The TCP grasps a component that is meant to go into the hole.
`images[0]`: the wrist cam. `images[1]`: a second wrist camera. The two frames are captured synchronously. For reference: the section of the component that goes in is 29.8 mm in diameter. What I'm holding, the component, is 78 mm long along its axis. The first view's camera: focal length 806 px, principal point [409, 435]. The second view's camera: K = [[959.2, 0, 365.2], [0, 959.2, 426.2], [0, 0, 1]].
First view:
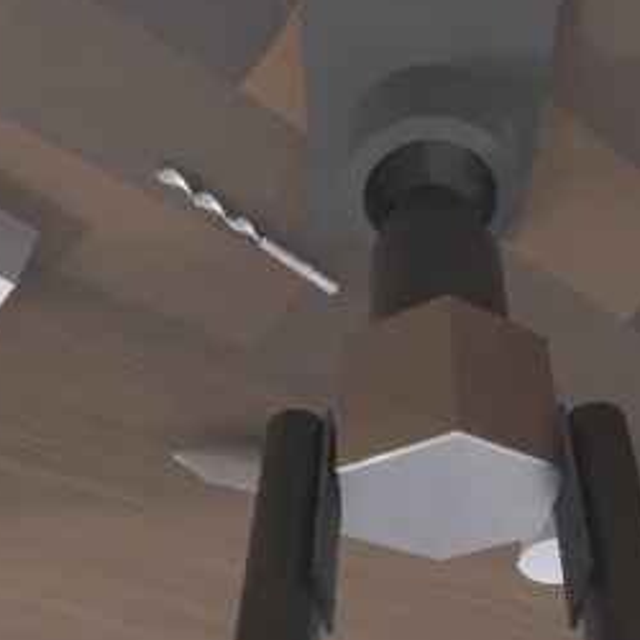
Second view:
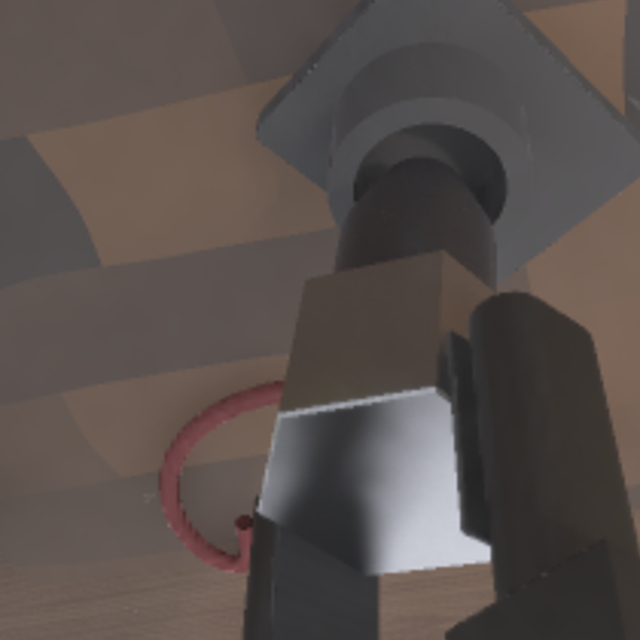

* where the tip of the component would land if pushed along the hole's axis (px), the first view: [431, 207]
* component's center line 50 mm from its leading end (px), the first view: [440, 381]
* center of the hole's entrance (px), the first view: [430, 200]
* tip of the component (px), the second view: [421, 195]
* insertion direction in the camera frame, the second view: [0.03, -0.74, 0.67]
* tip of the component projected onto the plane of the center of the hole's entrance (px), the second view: [421, 188]
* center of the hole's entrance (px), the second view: [430, 192]
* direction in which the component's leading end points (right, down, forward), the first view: [-0.02, -0.82, 0.57]
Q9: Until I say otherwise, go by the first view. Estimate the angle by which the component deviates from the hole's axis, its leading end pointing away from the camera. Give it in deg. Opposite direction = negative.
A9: -3.4
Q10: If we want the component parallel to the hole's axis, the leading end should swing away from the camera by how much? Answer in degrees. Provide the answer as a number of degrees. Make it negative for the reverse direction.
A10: +3.4
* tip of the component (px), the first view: [432, 214]
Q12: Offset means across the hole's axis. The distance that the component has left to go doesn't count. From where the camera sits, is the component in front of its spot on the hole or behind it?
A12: behind
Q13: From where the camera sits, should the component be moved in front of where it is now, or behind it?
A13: in front
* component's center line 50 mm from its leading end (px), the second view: [407, 362]
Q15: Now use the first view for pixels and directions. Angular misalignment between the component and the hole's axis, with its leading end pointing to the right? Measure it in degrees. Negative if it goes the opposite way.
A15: -0.8
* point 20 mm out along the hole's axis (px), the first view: [432, 255]
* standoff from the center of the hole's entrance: 2.6 mm
